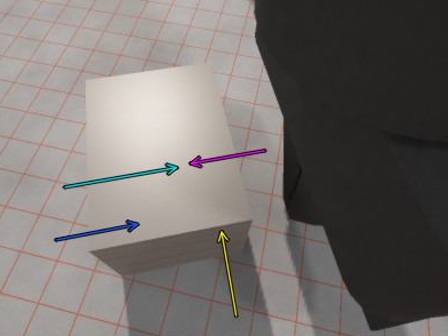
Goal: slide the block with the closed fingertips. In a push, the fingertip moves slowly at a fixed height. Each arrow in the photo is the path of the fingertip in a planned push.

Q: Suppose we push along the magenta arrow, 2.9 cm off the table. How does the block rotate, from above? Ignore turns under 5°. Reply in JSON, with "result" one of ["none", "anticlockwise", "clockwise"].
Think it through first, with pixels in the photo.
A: The push goes from (264, 150) to (191, 163).
In the photo, it goes mostly left.
The center of mass is at (166, 169).
The push's line passes through the center of mass.
Pushing left, through the center of mass, slides it with almost no turn.
Answer: {"result": "none"}
